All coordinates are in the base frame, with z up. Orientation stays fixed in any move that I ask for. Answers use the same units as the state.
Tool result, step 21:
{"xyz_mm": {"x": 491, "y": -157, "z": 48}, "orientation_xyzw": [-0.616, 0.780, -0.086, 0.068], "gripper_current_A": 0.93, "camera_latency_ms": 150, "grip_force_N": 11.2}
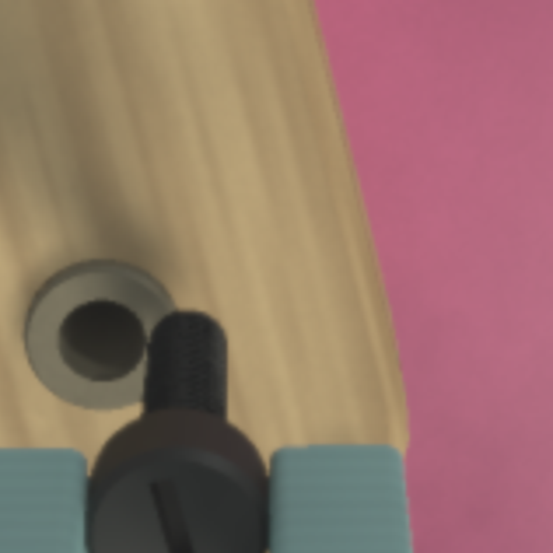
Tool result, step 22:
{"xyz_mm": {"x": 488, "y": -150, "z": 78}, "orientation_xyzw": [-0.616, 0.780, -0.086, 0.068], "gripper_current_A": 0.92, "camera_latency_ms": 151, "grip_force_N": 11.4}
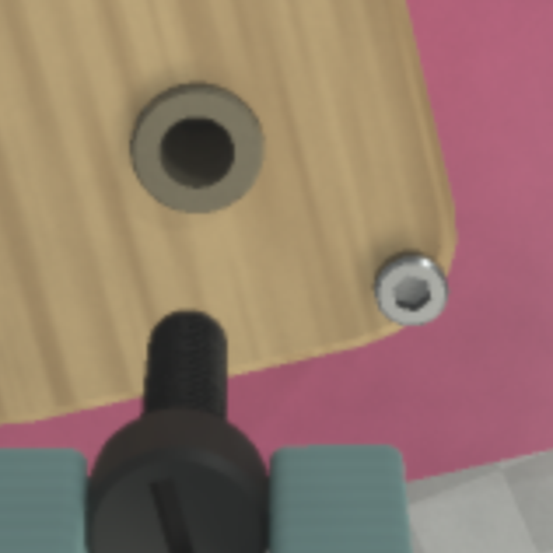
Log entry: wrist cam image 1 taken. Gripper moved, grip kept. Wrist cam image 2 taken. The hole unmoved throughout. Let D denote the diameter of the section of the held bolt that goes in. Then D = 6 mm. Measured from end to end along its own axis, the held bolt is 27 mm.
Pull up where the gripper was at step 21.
{"x": 491, "y": -157, "z": 48}

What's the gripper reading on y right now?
-150
